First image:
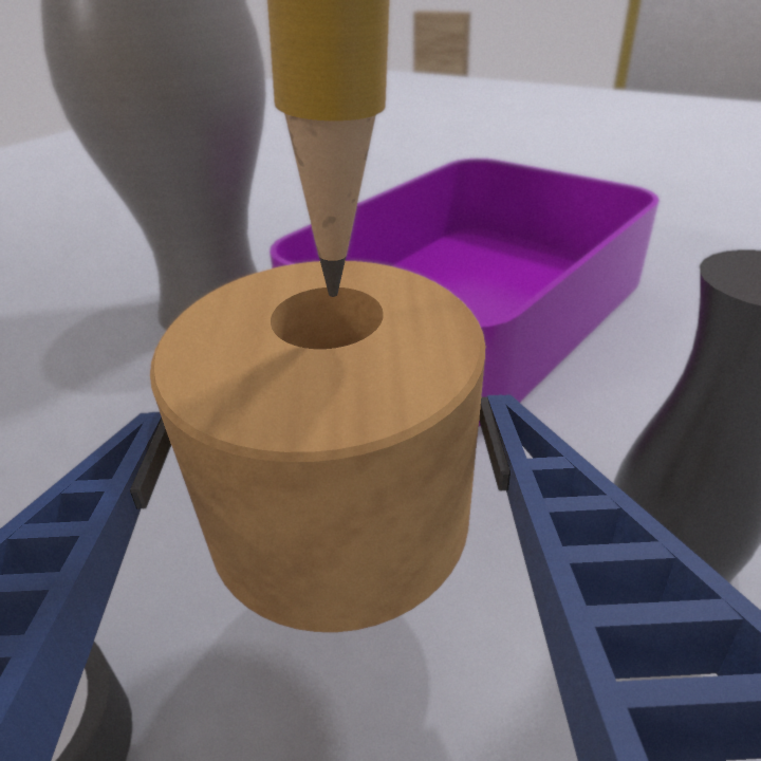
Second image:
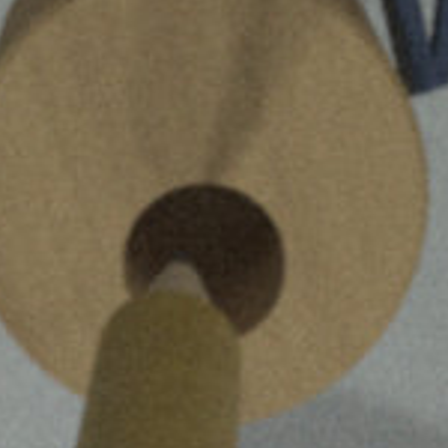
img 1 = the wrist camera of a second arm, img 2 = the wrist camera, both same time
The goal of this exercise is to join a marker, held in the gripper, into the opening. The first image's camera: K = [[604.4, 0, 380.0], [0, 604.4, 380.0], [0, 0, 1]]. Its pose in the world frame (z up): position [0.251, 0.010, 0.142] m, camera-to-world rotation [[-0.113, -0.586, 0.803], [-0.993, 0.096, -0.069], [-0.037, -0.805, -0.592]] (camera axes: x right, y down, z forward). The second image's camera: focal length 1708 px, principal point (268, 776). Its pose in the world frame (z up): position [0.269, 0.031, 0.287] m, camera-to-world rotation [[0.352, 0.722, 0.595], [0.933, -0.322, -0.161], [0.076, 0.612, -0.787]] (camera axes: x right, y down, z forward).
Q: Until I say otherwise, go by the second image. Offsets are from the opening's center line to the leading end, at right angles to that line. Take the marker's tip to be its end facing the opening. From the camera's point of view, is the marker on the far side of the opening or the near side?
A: The near side
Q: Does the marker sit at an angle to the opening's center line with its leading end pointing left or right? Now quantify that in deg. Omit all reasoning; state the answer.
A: right, 4°
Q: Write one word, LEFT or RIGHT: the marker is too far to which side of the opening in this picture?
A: LEFT
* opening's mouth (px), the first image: (327, 315)
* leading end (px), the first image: (333, 294)
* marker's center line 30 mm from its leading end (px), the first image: (330, 95)
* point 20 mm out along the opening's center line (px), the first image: (315, 205)
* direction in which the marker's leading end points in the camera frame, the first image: [-0.04, 0.78, 0.63]
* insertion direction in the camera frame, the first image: [0.03, 0.78, 0.63]
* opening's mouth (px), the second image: (204, 266)
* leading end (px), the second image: (182, 259)
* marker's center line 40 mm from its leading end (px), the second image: (163, 406)
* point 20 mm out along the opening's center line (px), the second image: (209, 327)
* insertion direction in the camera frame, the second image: [-0.06, -0.58, 0.82]
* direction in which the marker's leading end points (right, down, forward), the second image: [0.01, -0.60, 0.80]
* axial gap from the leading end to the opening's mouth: 6.4 mm
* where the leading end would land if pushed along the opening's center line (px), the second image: (181, 241)
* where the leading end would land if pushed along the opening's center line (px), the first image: (336, 327)
